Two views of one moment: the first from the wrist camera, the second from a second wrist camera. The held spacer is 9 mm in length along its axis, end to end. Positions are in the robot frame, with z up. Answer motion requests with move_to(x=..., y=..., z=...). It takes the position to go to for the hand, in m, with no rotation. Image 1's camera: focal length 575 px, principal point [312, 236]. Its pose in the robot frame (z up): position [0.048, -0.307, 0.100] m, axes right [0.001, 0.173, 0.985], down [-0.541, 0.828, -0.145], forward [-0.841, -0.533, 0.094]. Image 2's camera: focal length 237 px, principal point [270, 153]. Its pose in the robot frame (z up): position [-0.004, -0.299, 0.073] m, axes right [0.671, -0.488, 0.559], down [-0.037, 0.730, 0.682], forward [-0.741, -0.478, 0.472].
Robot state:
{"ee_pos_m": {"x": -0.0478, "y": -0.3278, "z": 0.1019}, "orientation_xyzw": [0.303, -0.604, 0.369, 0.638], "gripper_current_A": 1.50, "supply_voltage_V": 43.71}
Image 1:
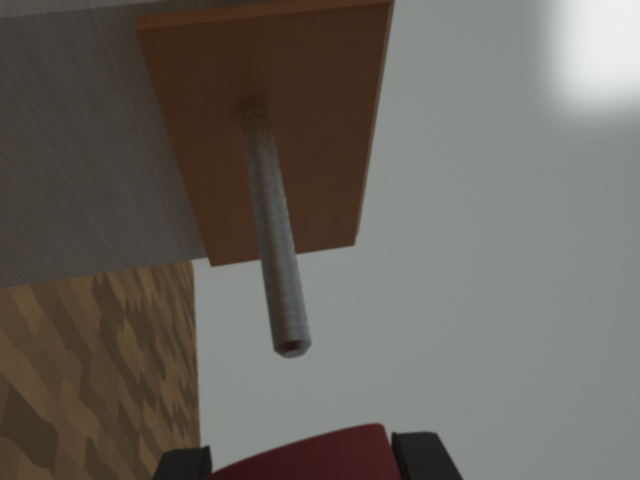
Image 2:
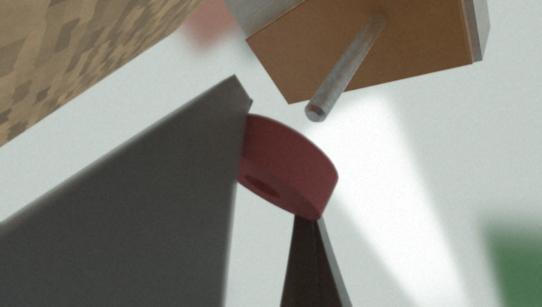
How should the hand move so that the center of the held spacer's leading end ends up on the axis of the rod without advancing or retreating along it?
move_to(x=-0.0489, y=-0.3279, z=0.1041)
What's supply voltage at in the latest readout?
43.71 V
